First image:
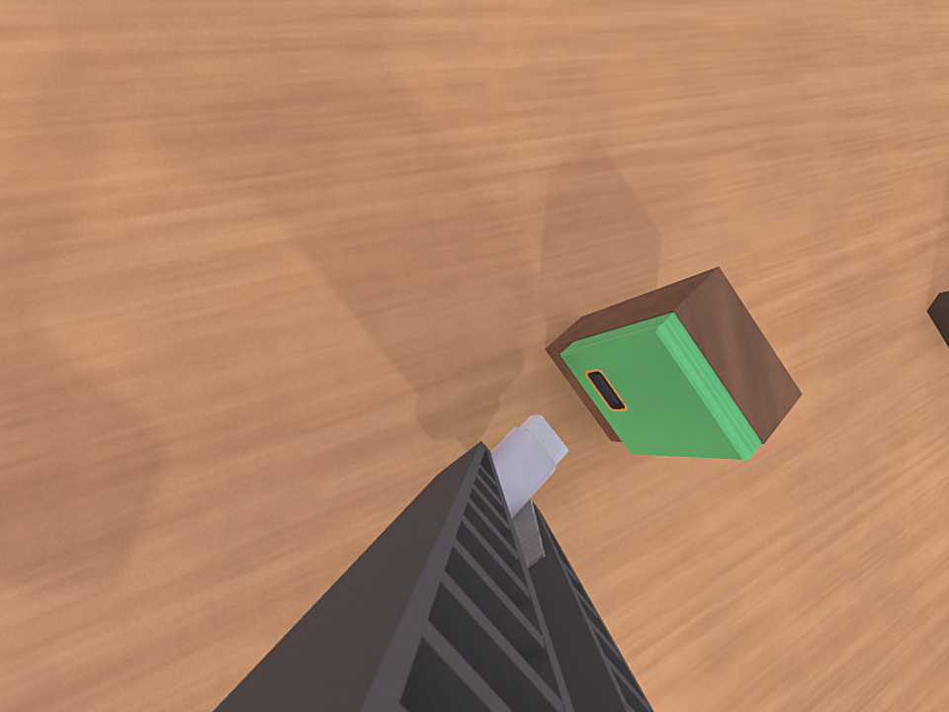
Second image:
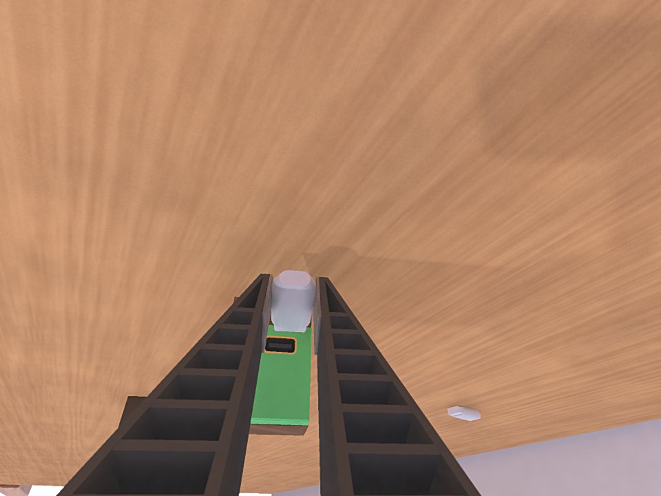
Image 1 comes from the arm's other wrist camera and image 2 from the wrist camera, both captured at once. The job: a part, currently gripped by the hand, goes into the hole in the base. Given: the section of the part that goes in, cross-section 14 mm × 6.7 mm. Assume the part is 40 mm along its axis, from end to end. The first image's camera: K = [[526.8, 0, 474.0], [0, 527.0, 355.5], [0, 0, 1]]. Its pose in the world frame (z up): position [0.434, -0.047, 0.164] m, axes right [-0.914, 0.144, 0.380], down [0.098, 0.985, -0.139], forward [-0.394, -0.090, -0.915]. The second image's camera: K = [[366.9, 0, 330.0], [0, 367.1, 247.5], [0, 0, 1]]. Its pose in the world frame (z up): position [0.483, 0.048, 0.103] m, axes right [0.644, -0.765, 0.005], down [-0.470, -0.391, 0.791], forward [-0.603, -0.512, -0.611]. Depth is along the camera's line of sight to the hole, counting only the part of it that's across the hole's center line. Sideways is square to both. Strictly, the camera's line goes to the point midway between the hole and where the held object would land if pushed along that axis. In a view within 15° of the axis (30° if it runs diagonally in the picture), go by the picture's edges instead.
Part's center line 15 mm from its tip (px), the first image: (515, 469)

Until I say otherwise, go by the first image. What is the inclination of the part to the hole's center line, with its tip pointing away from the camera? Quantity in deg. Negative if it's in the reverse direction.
0

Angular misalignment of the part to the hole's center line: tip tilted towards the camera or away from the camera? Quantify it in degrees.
0 degrees

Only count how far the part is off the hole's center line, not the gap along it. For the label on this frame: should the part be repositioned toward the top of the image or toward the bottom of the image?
Bottom

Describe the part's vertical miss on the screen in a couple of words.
Too far up

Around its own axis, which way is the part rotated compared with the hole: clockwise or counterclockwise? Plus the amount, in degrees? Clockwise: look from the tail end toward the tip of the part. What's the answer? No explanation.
0 degrees

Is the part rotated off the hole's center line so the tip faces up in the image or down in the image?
Up
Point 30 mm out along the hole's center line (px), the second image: (284, 317)
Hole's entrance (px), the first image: (606, 390)
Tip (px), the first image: (549, 432)
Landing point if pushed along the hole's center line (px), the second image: (286, 346)
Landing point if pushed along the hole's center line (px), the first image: (601, 382)
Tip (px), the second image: (290, 324)
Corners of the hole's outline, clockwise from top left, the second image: (266, 337), (295, 339), (294, 352), (264, 351)
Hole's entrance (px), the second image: (280, 345)
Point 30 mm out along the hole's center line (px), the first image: (541, 454)
